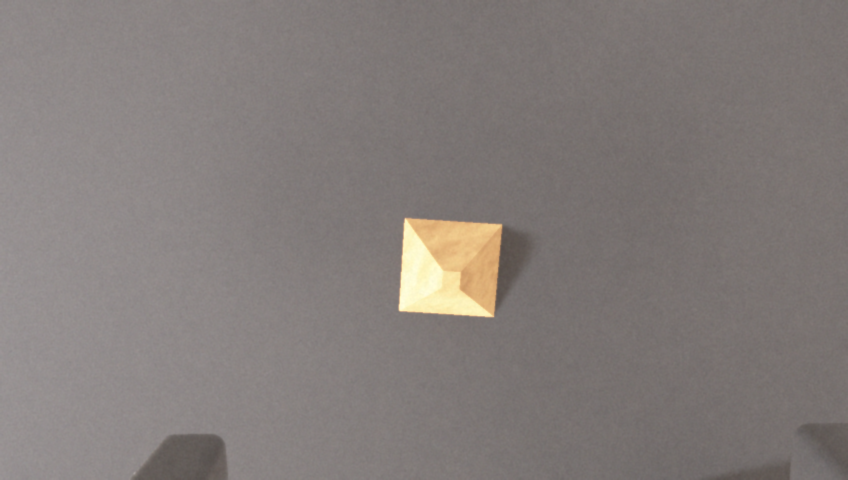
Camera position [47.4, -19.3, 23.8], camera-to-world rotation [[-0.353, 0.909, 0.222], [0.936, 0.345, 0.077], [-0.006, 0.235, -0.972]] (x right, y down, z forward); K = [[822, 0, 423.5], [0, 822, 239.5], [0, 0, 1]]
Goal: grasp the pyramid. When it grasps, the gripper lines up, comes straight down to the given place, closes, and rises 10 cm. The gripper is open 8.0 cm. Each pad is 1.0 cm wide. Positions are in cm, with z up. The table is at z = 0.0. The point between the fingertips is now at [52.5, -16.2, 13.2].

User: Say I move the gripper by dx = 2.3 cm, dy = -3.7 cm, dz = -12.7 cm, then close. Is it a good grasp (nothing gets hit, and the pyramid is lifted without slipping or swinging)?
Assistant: No
